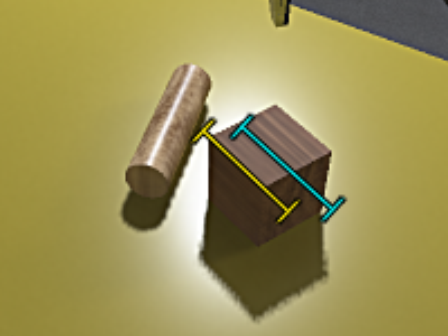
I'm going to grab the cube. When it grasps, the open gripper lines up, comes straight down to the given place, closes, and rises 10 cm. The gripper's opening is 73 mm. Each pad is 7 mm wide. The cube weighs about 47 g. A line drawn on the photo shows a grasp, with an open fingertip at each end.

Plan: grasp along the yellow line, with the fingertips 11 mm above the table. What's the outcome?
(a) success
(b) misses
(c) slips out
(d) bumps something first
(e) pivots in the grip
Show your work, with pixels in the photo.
Open fingertips: (203, 130) and (288, 211)
Way in: a finger hits the cube at (291, 171).
Answer: d
